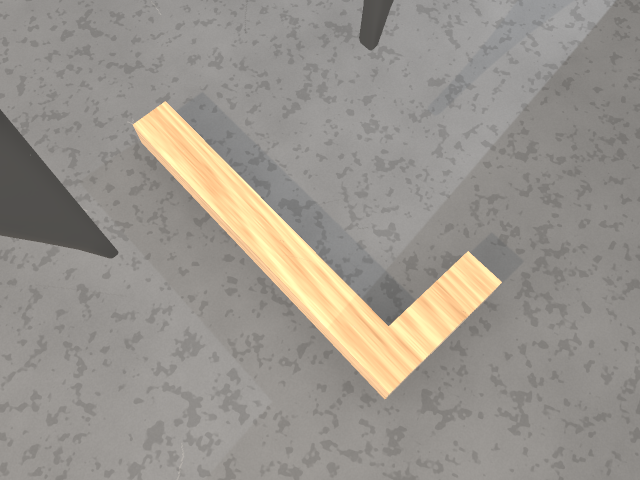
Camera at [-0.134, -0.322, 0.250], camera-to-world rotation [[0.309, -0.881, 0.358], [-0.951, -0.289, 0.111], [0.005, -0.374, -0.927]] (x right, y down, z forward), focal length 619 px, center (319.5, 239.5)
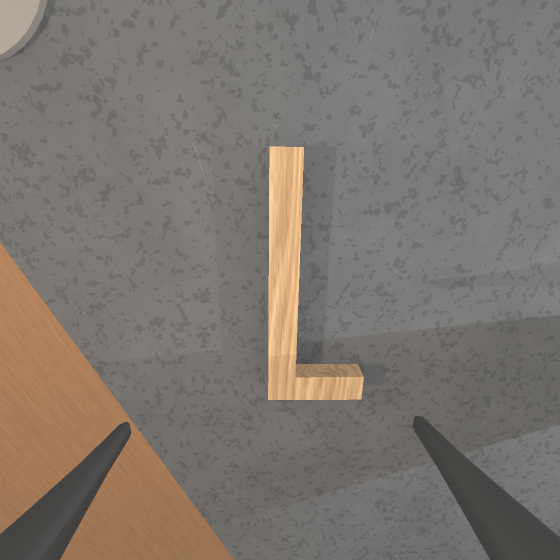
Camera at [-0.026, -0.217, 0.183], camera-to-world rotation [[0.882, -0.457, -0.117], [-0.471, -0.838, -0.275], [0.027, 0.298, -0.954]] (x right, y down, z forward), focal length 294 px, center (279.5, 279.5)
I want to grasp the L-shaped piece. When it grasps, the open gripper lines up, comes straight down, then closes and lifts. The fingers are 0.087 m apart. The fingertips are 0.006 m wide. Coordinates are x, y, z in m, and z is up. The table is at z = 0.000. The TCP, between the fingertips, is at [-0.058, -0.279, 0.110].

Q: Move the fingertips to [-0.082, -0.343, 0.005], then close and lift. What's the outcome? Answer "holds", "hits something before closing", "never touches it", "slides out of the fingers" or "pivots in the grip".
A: hits something before closing

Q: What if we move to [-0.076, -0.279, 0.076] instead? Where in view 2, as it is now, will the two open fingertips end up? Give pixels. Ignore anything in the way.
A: [133, 381] and [337, 378]

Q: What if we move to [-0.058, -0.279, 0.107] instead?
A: [135, 420] and [408, 414]
